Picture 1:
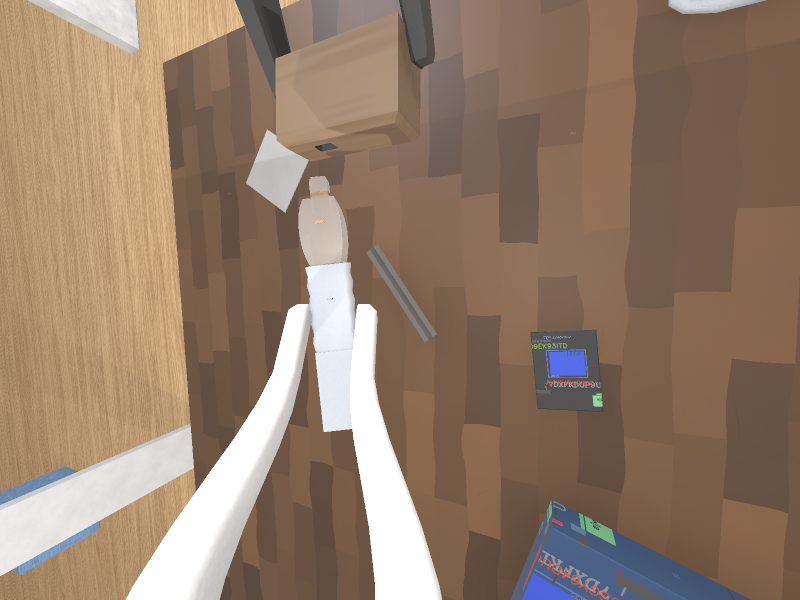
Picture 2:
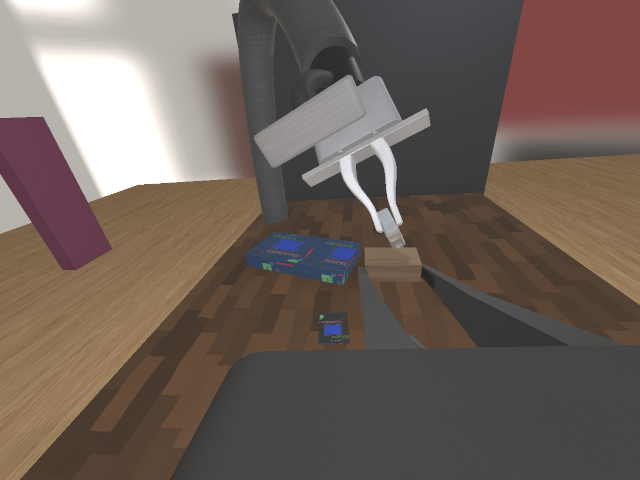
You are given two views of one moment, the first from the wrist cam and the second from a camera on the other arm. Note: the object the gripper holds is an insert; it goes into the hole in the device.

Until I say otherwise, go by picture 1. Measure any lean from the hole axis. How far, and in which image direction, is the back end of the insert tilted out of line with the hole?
6° to the right

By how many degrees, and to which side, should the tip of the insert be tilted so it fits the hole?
6° to the right

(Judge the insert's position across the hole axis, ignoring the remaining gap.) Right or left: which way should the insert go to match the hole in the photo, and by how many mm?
Right, 2 mm

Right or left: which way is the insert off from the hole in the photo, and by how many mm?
Left, 2 mm

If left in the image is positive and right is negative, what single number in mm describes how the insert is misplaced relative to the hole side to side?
+2 mm

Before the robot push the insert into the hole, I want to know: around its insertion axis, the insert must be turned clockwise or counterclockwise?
Counterclockwise

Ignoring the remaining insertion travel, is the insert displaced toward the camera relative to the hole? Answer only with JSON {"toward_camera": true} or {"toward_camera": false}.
{"toward_camera": false}

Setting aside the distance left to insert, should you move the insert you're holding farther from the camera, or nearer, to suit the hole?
Nearer

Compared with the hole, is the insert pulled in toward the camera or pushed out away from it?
Pushed out

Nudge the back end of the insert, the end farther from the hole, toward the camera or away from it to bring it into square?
Away from it
